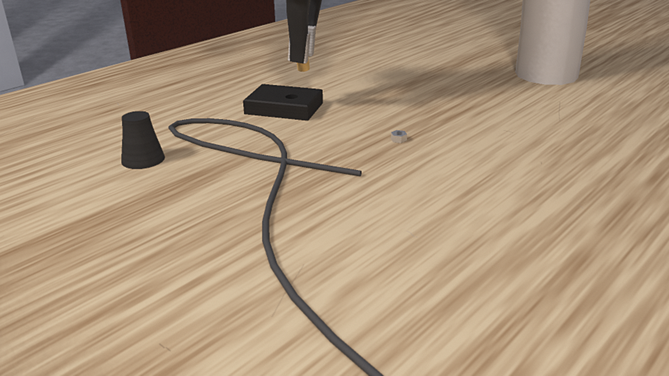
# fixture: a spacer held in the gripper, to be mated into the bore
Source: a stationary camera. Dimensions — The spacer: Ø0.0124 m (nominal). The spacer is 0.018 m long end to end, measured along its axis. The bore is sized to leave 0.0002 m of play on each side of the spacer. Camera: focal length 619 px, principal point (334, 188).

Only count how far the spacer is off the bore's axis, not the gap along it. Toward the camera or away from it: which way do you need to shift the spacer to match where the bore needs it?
Toward
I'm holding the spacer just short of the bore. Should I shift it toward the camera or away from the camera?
I should shift it toward the camera.
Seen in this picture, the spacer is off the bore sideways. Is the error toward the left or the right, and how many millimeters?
Toward the right, 13.1 mm
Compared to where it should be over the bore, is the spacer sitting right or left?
right
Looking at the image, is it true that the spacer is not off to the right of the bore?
No
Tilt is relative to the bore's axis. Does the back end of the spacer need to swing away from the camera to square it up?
Yes
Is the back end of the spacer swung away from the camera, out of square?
No
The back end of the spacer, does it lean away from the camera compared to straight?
No
